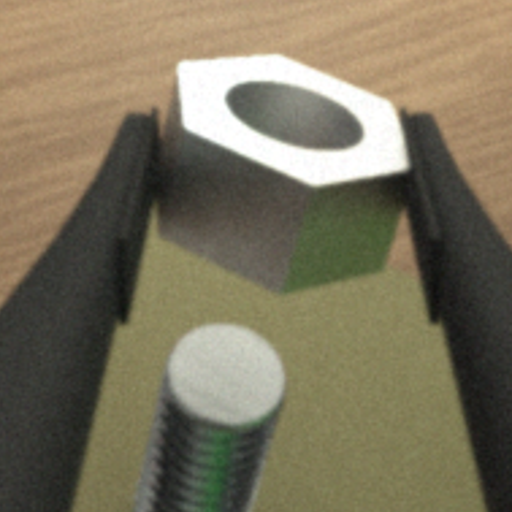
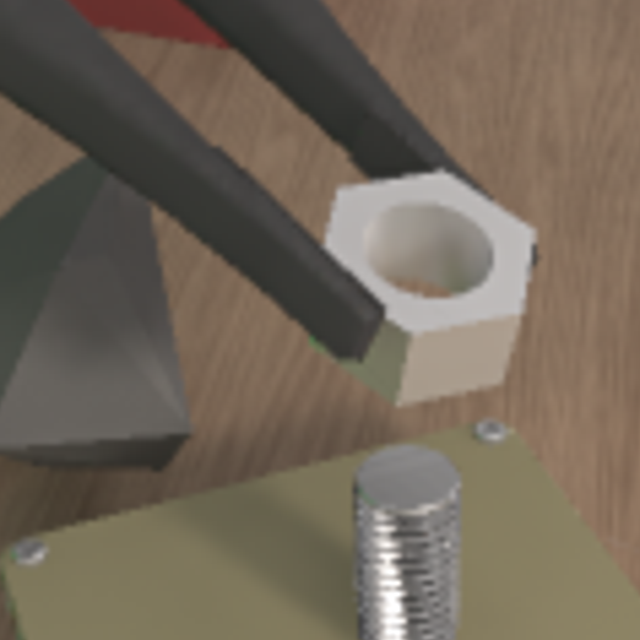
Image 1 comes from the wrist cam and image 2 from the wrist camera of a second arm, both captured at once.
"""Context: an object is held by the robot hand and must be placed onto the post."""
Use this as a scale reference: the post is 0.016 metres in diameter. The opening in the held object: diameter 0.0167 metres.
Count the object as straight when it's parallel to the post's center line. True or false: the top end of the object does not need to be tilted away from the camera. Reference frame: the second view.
False
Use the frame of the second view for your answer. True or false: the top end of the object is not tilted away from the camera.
True
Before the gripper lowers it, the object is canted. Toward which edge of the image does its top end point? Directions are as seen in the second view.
Right
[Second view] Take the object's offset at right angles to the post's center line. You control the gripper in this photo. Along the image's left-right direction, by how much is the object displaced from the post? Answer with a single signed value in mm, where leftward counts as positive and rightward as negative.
-0.7 mm
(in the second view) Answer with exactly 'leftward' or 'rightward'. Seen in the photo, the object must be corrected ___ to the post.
leftward
